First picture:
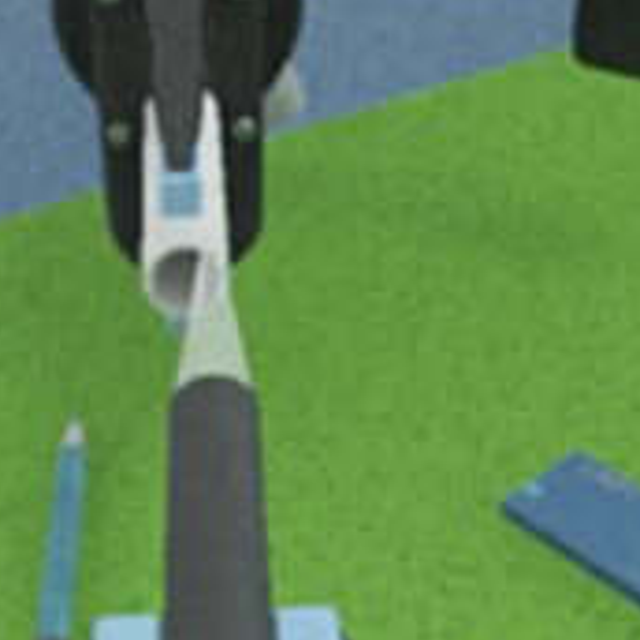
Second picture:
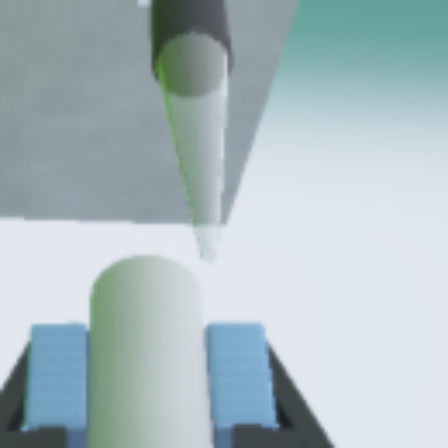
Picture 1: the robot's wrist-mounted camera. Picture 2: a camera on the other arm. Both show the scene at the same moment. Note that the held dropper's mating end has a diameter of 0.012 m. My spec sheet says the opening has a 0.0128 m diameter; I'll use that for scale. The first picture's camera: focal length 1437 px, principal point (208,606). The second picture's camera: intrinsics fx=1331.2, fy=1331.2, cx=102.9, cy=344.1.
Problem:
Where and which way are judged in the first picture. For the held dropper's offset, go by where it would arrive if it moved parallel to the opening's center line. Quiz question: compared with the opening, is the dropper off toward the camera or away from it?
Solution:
Toward it
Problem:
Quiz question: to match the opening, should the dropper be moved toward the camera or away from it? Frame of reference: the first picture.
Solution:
Away from it
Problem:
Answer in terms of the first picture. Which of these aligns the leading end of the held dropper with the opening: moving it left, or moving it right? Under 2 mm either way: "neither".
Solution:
Left
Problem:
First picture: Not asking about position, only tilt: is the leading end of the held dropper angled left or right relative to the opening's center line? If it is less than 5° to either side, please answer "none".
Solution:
none
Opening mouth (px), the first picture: (186,281)
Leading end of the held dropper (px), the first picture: (210,243)
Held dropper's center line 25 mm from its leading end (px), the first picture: (211,314)
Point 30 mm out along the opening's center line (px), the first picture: (188,368)
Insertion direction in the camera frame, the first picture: [-0.03, -0.65, 0.76]
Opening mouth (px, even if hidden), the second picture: (145,296)
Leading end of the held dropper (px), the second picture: (209,256)
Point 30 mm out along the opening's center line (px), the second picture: (142,173)
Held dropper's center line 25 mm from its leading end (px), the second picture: (200,157)
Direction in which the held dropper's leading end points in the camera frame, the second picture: [-0.01, 0.65, -0.76]
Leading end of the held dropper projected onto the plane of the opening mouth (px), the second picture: (210,270)
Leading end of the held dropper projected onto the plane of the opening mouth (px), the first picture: (209,235)
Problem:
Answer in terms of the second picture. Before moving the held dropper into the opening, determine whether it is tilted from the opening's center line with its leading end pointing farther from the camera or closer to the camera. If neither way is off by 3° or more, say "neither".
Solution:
neither
